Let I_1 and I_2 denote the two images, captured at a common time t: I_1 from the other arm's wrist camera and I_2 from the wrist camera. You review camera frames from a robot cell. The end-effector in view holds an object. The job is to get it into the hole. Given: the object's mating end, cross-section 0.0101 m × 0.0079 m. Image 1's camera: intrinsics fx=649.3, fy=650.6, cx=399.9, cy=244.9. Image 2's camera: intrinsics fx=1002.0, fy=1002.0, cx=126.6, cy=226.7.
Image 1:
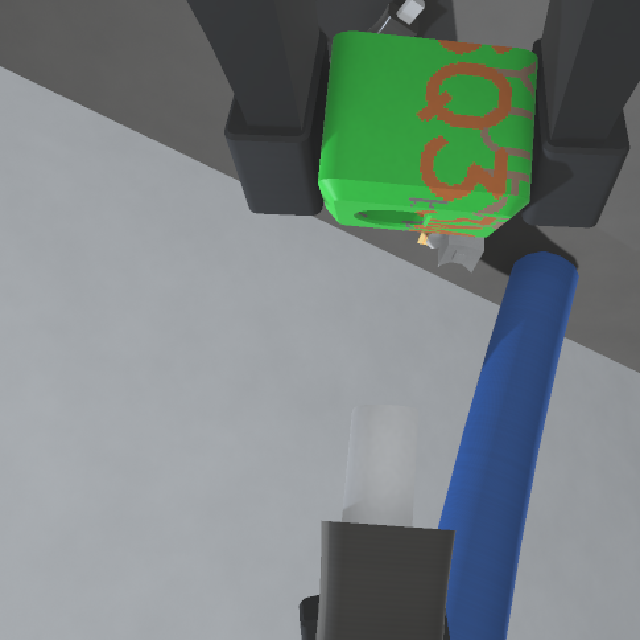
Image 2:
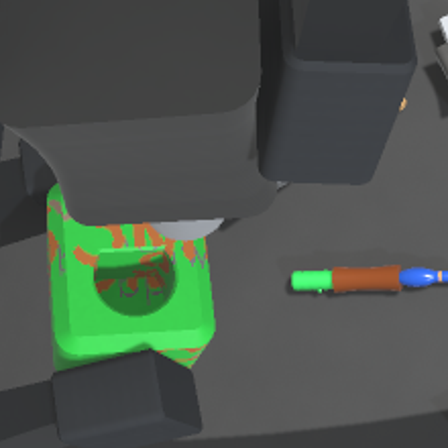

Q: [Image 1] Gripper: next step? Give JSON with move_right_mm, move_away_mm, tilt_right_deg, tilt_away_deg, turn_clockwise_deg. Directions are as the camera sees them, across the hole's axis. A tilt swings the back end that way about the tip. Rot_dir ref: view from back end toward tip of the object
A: {"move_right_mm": -1.0, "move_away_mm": -3.9, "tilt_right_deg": -1, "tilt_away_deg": 15, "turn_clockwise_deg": -5}
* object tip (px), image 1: (391, 411)
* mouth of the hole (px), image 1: (399, 219)
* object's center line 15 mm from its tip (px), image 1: (382, 538)
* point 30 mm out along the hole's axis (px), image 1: (378, 461)
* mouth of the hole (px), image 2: (134, 273)
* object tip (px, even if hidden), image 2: (186, 199)
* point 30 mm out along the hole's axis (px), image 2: (159, 192)
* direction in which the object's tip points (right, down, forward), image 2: [0.19, 0.31, 0.93]
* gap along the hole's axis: 24 mm
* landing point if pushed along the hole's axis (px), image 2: (162, 264)
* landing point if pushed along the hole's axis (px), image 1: (406, 225)
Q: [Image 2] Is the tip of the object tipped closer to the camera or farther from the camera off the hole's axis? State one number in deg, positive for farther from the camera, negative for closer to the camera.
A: +6
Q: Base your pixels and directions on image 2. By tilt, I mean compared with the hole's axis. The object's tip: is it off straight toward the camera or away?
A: Away, by 6°.
